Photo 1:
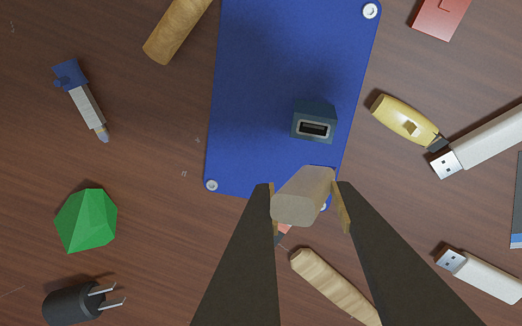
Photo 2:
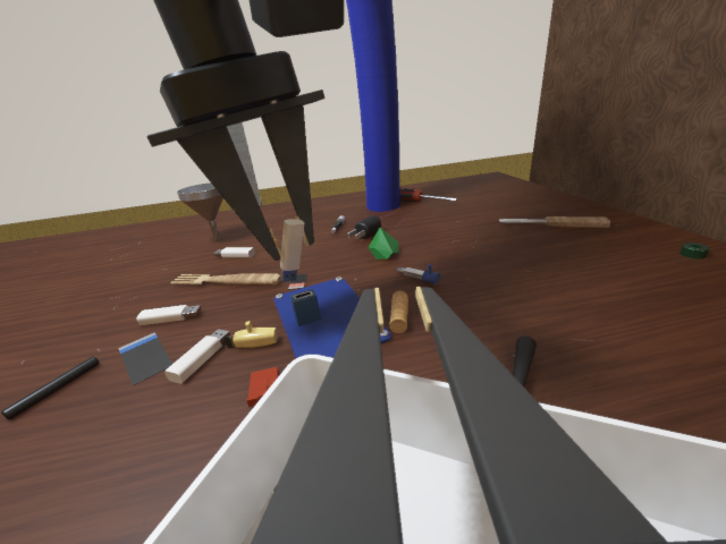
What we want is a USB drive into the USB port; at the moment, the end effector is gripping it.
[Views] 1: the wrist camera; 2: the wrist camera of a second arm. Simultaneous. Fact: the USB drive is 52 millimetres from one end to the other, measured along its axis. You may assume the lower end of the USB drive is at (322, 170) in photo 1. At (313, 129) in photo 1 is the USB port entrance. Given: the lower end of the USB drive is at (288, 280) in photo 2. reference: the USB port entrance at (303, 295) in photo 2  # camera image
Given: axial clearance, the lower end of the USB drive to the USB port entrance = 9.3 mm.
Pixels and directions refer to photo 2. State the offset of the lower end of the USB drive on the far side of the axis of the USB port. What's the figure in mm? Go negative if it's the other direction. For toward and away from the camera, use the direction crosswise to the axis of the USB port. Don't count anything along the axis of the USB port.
13.7
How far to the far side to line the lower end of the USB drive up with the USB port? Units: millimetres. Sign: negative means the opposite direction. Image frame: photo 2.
-13.7
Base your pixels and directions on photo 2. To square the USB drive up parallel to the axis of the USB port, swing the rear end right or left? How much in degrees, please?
left, 16°
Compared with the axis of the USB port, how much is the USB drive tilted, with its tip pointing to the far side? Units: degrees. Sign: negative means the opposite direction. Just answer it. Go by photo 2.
6
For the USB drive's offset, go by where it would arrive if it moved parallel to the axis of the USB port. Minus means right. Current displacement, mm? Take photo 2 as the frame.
9.0 mm
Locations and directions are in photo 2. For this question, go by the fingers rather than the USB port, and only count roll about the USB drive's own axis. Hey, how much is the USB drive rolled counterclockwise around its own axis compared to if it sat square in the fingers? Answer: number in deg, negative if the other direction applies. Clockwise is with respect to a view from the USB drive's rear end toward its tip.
-3
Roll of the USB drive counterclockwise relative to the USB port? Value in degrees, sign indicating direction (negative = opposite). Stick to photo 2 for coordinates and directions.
10
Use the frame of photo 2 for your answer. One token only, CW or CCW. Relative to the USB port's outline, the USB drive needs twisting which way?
CW
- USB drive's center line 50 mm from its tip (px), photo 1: (293, 208)
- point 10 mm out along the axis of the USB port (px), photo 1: (313, 136)
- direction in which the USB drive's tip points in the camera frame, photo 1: [0.33, -0.23, 0.92]
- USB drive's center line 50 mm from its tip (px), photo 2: (294, 224)
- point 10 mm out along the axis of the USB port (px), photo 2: (300, 284)
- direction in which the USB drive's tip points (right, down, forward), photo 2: [-0.19, 0.86, 0.47]
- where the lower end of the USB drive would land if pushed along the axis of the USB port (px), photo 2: (290, 289)
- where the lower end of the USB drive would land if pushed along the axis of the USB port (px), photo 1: (321, 161)
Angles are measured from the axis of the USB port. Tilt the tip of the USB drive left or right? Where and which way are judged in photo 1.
Left
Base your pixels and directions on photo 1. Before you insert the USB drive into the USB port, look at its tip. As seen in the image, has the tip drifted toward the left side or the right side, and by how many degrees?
The right side, 12 degrees
